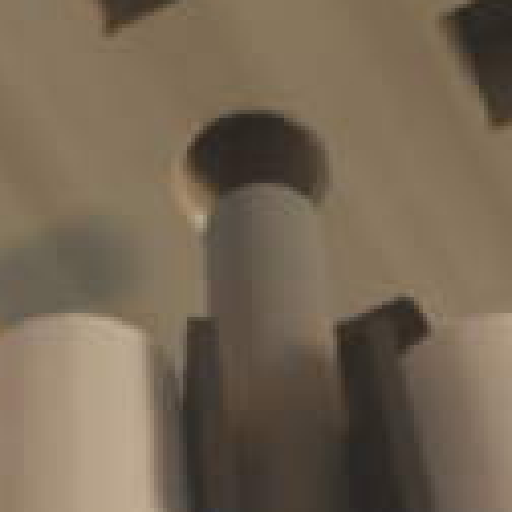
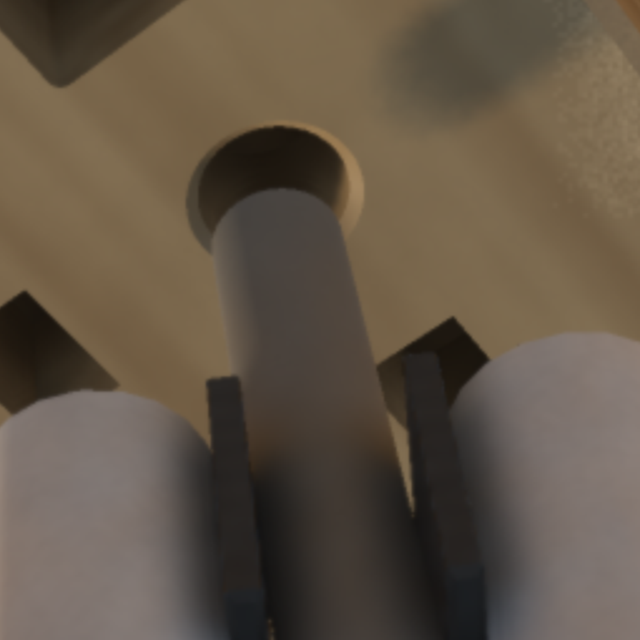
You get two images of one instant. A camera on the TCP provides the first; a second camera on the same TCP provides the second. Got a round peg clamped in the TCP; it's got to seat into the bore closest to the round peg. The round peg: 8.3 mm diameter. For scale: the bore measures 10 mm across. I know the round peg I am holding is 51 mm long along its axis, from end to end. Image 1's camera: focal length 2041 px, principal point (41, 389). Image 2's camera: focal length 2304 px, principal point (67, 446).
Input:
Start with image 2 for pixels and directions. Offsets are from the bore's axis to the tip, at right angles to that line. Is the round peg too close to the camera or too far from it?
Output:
Too close
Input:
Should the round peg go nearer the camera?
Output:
No
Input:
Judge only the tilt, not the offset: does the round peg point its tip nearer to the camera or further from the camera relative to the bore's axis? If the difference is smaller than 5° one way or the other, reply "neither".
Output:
neither
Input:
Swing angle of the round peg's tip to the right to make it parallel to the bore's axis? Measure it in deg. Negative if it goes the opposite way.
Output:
0
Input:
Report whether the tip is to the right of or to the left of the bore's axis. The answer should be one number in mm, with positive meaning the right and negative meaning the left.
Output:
-0.5
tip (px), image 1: (261, 233)
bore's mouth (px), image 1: (250, 176)
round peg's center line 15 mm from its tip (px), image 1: (273, 357)
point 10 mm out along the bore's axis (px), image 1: (257, 250)
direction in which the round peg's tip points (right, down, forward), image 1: [0.04, -0.60, 0.80]
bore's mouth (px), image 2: (275, 199)
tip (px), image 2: (277, 245)
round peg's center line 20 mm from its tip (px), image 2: (315, 435)
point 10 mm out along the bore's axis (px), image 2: (292, 282)
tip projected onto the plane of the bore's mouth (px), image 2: (266, 191)
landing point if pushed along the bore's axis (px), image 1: (256, 184)
